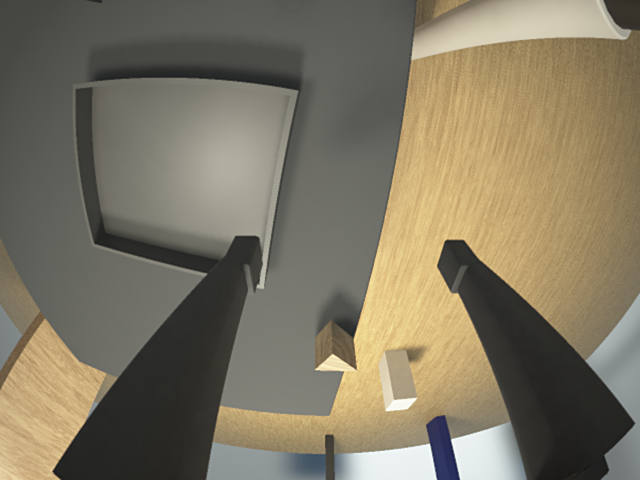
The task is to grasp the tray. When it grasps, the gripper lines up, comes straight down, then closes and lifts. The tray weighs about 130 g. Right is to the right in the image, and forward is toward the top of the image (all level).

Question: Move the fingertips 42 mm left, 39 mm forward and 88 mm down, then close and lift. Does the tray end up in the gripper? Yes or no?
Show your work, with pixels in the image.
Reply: Open fingertips: (221, 126) and (333, 123)
Their height above the table: 11 mm
Way in: clear.
The fingers overlap it by 12 mm from their tips.
Width at the pads: 6 mm
Once gripped, the pads press on it head-on.
Weight: about 130 g
Center of mass: (167, 177), 106 mm horizontally from the middle of where it's gripped
The pads can hold that.
Answer: Yes
